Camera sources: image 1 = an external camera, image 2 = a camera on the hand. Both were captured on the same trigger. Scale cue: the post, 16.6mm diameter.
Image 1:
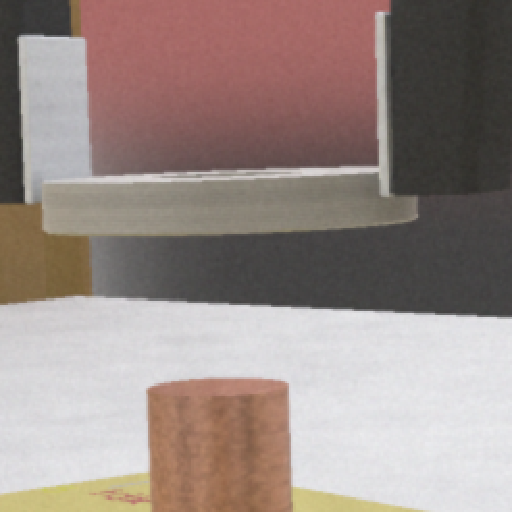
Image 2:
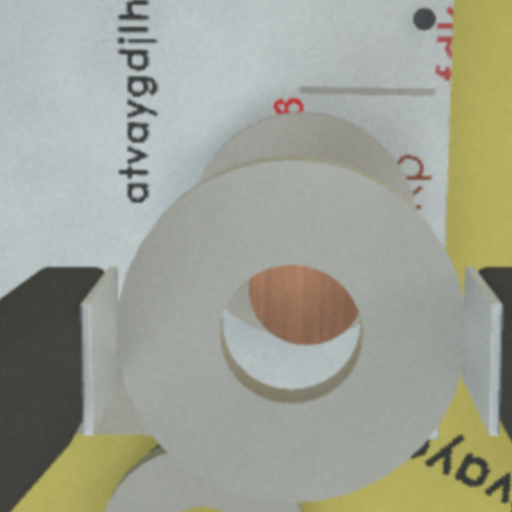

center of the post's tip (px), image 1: (217, 386)
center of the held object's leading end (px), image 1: (229, 224)
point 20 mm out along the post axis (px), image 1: (211, 215)
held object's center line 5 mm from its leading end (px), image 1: (227, 181)
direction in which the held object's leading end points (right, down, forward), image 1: [0.04, 0.99, 0.10]
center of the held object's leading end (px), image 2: (291, 322)
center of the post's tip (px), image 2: (306, 289)
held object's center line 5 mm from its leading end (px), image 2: (291, 333)
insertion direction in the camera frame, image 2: [0.00, -0.12, 0.99]
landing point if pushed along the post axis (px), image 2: (291, 288)
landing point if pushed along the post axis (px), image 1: (234, 387)
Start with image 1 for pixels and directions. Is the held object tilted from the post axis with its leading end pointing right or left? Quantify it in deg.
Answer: 0°
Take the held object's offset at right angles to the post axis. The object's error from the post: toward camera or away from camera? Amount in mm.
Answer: Toward camera, 1.0 mm.
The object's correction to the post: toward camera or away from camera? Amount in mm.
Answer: Away from camera, 1.0 mm.
